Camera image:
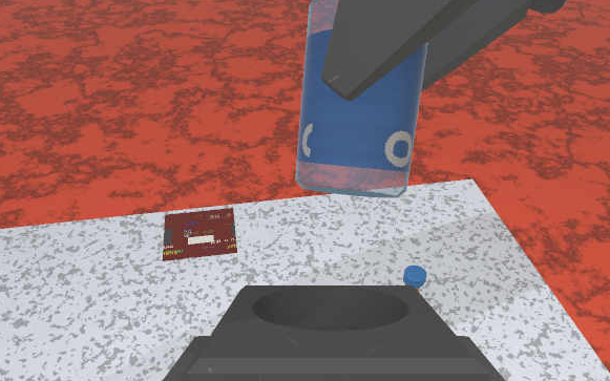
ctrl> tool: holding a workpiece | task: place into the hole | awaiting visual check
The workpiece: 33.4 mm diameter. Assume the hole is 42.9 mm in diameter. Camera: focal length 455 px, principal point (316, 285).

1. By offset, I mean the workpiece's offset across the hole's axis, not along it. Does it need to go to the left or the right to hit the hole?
left

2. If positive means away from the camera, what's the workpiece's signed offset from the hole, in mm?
+19.8 mm

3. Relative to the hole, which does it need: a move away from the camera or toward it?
toward

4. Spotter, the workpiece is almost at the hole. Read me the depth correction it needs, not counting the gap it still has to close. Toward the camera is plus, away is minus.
+19.8 mm

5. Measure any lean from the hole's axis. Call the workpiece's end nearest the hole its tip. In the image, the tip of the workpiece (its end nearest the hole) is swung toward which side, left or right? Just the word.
left
